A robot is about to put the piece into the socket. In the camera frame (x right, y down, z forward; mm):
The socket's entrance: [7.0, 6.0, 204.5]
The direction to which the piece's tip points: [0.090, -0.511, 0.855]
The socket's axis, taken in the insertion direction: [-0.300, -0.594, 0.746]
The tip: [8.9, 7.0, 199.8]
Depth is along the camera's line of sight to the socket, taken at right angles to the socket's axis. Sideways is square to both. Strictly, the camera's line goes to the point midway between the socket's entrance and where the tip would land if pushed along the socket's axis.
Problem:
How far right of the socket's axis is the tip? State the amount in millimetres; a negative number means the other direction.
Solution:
1.3
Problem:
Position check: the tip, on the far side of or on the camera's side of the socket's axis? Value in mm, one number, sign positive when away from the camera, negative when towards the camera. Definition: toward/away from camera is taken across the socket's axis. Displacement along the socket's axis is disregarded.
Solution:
-1.8
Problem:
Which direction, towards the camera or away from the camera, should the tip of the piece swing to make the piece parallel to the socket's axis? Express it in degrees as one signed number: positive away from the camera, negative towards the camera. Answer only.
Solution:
-16
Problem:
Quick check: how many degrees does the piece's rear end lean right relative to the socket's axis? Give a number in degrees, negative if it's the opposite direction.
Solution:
-18
